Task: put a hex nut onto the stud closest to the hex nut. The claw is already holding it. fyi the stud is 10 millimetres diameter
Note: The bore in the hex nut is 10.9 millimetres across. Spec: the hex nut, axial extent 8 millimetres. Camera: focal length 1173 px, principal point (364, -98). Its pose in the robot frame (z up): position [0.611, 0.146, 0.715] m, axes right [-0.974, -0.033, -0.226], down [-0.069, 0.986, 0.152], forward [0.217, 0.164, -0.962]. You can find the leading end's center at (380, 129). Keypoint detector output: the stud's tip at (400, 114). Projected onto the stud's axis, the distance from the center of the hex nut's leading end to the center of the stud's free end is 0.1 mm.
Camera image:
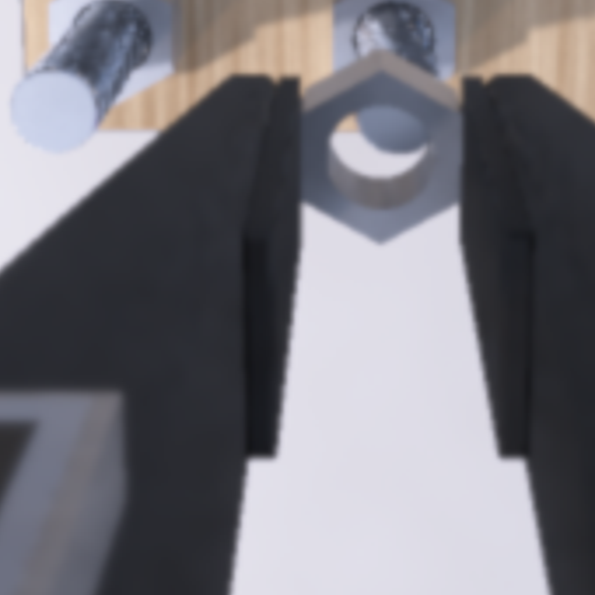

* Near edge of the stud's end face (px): (397, 71)
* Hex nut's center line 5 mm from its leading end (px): (380, 146)
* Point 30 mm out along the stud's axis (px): (411, 237)
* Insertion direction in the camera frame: [0.00, -0.16, 0.99]
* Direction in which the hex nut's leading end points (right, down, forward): [0.00, -0.16, 0.99]
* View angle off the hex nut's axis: 20.1 degrees
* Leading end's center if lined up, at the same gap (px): (400, 114)
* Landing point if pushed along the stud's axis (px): (380, 128)
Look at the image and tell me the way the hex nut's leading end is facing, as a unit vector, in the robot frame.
[0.23, 0.01, -0.97]
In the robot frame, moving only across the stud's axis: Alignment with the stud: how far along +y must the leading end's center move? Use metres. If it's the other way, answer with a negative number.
-0.0017
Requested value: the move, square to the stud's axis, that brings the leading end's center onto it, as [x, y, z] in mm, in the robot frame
[-2.1, -1.7, -0.5]
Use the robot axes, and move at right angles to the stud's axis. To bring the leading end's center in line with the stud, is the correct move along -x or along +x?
-x
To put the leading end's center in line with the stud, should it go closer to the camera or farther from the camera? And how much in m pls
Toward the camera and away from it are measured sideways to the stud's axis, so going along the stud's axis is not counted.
0.0015 m closer
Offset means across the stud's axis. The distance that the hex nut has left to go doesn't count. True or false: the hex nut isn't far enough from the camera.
False
